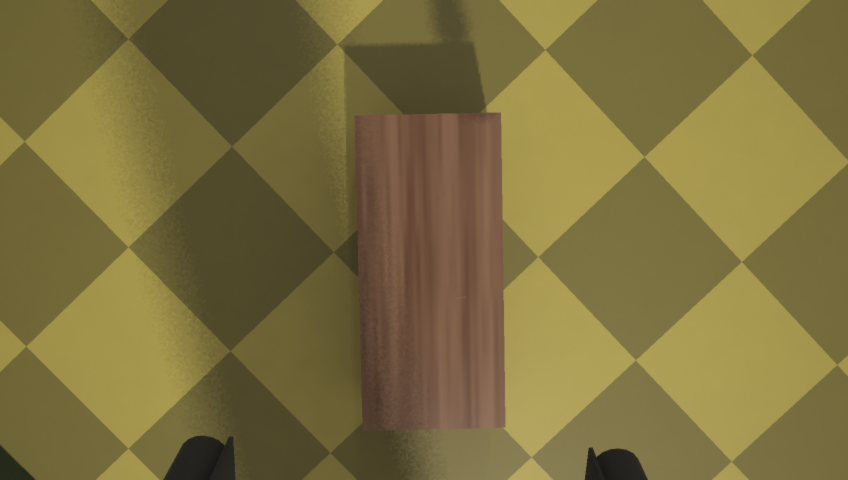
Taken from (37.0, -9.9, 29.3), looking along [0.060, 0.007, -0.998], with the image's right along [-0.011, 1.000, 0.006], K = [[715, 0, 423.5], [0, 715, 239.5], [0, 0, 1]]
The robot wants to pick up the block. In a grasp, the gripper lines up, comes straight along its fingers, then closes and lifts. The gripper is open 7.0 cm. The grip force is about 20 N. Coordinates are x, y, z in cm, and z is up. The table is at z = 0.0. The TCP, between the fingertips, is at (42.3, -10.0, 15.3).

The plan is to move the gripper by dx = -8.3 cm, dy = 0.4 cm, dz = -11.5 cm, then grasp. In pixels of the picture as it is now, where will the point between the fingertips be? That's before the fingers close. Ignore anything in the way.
(429, 110)

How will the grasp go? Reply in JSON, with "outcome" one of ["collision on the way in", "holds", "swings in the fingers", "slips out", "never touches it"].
{"outcome": "holds"}

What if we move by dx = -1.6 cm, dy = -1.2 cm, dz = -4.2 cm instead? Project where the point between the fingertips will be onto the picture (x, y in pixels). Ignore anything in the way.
(365, 340)

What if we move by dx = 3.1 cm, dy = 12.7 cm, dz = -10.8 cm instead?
(771, 439)

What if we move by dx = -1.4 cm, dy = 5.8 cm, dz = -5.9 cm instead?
(619, 339)

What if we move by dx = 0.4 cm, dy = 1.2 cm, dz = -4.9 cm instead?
(457, 409)
